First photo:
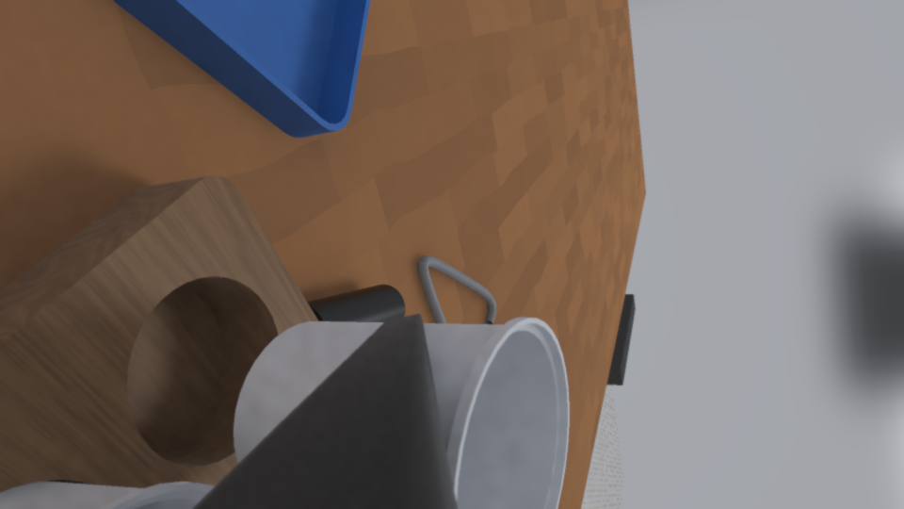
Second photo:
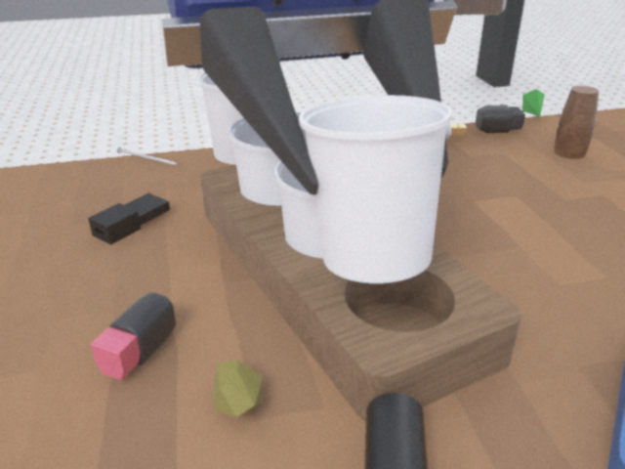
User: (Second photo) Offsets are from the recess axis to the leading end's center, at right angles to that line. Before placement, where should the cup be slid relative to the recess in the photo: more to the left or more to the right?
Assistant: It should be slid more to the right.
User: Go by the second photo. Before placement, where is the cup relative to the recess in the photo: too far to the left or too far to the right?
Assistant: It's too far to the left.
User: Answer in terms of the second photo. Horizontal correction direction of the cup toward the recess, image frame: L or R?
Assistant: R
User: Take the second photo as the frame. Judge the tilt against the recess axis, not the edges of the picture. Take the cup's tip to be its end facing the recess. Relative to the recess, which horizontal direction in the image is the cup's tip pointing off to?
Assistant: Right
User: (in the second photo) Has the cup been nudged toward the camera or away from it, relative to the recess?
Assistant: Toward it
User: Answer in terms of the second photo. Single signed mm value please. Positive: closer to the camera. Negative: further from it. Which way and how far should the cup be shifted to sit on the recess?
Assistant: -6
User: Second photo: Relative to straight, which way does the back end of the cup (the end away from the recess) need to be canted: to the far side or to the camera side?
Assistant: Camera side
